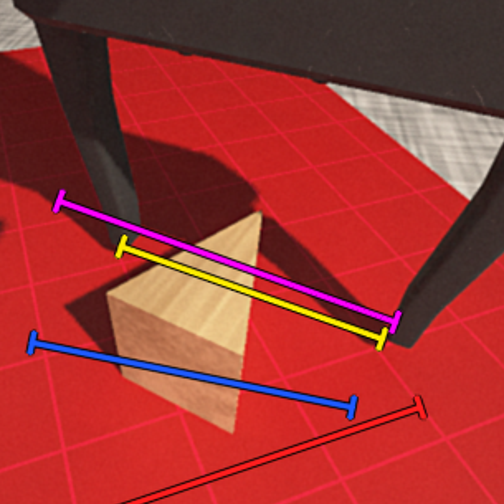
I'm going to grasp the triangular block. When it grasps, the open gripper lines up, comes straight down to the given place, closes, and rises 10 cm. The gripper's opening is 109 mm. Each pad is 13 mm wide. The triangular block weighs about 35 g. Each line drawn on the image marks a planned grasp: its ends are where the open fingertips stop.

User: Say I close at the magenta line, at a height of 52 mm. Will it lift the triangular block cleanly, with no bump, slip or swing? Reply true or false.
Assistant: false
